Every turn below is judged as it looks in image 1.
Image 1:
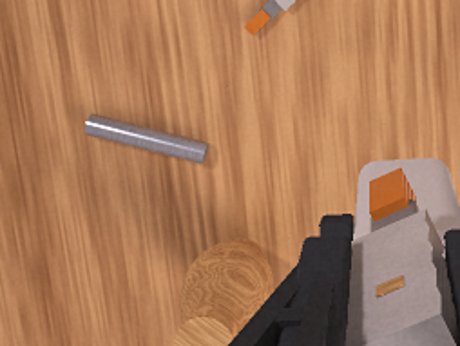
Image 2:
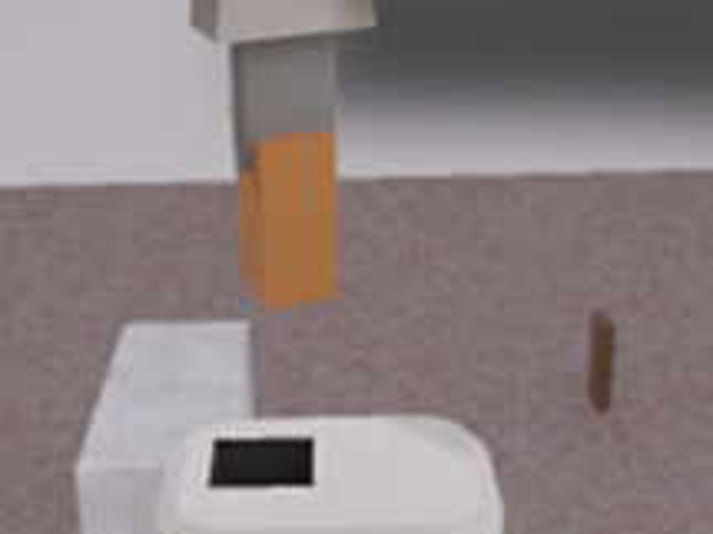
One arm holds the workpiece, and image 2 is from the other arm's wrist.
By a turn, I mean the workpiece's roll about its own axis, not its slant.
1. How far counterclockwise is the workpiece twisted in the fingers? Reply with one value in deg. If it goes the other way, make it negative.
22

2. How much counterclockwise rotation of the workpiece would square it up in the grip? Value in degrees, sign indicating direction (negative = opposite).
-22

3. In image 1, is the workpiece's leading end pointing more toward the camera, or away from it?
Away
